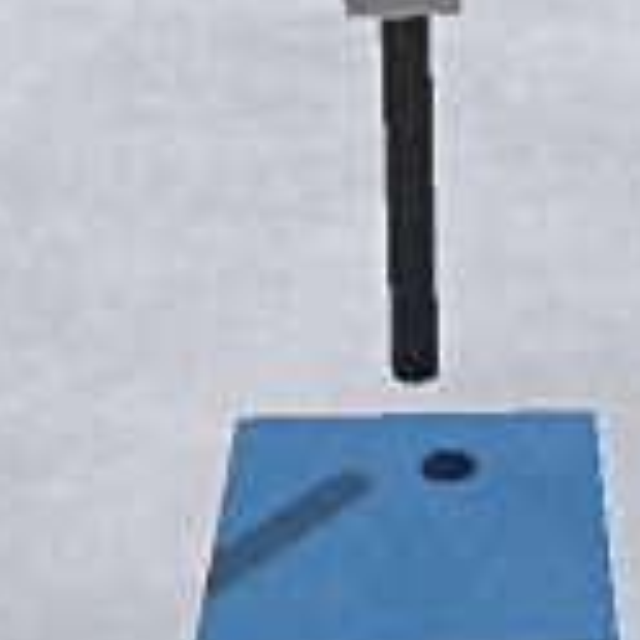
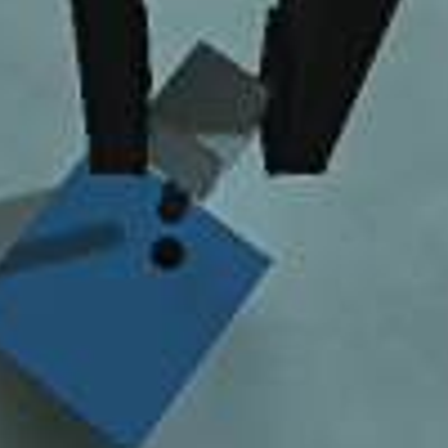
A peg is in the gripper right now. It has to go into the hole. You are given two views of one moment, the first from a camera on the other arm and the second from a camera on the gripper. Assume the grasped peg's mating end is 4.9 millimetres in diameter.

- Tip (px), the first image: (415, 372)
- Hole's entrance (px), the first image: (448, 465)
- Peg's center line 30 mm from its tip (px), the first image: (407, 103)
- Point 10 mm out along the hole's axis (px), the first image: (447, 378)
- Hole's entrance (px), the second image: (166, 253)
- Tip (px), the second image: (171, 210)
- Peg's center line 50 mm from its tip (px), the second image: (200, 131)
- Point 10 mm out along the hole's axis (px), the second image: (172, 243)
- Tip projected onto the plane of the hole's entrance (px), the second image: (167, 220)
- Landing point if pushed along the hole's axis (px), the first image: (415, 440)
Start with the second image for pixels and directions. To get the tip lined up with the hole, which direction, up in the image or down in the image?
Down
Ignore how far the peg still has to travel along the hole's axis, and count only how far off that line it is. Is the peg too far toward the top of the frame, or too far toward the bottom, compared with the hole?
Too far toward the top
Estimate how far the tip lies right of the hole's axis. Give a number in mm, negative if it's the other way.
+0.2
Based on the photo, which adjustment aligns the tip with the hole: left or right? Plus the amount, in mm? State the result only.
Left, 0.2 mm
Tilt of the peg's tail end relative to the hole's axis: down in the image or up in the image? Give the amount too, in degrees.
0°
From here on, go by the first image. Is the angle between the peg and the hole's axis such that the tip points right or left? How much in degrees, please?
Right, 1°
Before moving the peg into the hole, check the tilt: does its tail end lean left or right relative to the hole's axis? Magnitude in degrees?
Left, 1°
